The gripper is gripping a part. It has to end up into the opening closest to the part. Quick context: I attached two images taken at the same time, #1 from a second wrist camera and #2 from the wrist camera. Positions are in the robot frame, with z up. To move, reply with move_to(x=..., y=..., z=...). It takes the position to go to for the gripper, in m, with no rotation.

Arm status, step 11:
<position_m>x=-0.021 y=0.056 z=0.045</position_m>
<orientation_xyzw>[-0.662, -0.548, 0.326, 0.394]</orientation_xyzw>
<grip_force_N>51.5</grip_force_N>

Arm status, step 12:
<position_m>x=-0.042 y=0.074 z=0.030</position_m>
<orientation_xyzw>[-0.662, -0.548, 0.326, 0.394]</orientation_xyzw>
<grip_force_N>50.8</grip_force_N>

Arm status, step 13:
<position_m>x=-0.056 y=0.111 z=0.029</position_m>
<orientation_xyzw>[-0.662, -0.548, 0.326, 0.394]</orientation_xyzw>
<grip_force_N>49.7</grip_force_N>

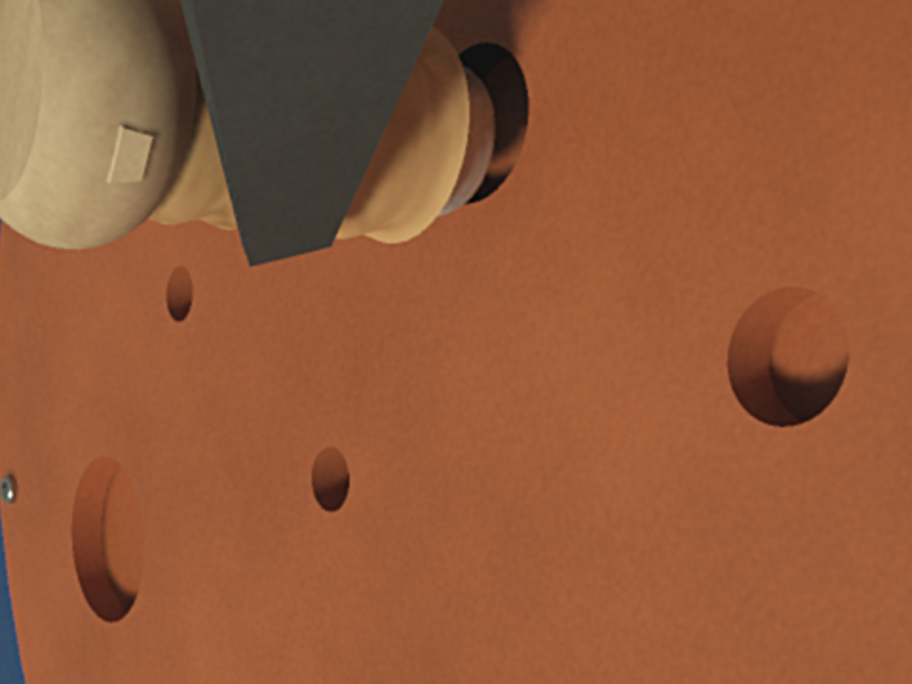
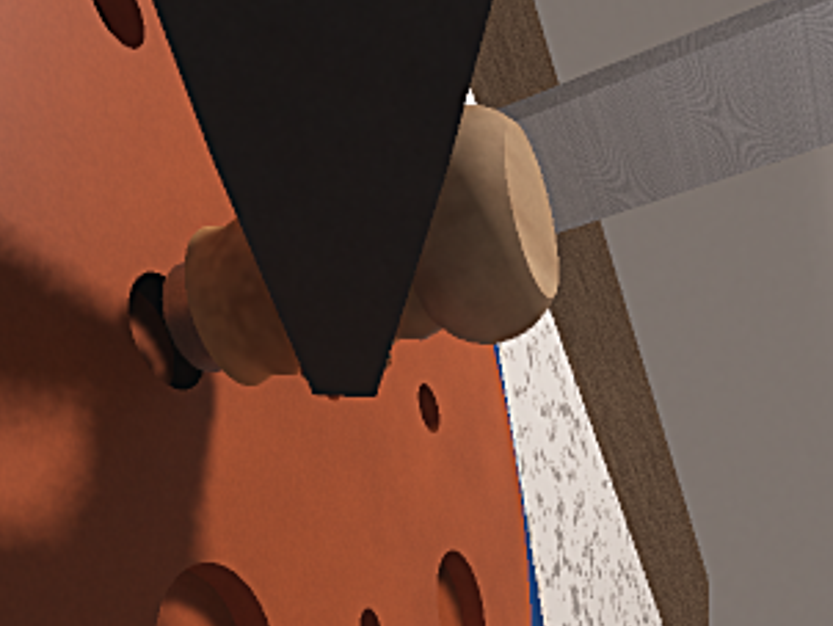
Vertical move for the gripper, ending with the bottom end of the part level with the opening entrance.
move_to(x=-0.056, y=0.111, z=0.026)
